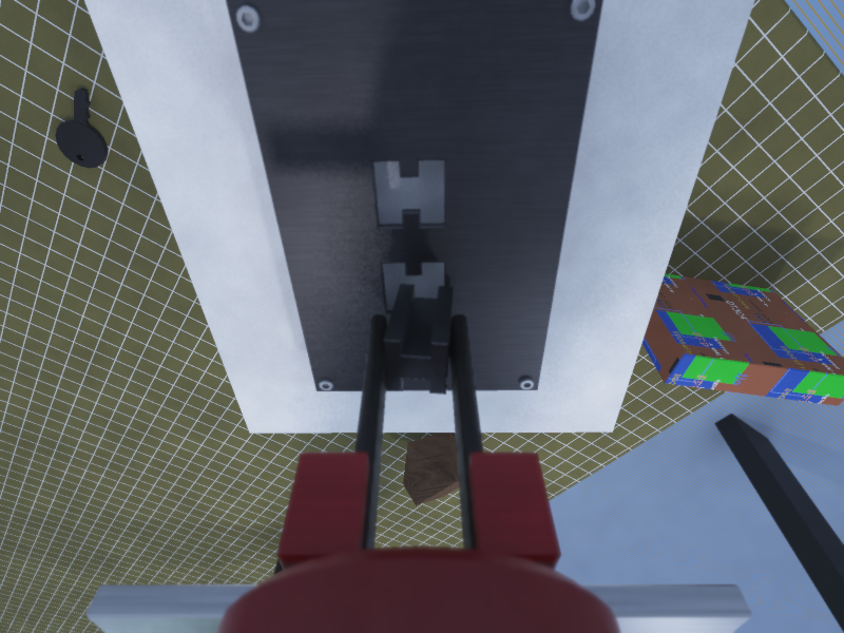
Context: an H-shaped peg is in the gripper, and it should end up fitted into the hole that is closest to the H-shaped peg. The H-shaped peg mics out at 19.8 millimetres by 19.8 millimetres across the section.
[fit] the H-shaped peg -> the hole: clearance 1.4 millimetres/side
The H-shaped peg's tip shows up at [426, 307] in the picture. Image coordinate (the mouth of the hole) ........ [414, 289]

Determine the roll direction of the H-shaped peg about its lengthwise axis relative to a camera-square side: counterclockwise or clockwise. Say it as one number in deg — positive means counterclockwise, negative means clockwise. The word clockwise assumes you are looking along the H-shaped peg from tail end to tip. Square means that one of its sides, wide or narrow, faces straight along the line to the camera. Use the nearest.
8

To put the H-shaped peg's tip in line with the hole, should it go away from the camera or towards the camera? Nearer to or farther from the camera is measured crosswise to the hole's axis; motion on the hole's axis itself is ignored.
towards

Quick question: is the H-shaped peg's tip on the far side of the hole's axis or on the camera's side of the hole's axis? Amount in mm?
far side, 7 mm

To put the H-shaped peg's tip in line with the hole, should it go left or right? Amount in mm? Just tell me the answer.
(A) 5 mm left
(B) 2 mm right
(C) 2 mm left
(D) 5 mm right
A

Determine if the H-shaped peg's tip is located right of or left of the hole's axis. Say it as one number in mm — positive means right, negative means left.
5

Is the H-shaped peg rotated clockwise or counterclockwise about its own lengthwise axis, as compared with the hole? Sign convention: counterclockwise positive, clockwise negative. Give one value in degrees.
-2

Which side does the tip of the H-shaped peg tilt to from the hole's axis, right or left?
right

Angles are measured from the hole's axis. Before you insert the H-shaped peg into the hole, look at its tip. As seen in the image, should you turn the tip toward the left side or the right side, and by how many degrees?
The left side, 5 degrees

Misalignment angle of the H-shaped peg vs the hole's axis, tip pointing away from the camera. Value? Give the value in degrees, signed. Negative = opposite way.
6

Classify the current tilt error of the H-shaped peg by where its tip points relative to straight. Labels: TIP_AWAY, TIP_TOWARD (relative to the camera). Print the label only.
TIP_AWAY
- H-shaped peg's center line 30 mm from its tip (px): [418, 353]
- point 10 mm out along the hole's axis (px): [413, 305]
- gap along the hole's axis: 2 mm
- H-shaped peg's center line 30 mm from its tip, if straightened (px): [425, 361]
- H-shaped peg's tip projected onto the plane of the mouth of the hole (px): [426, 304]
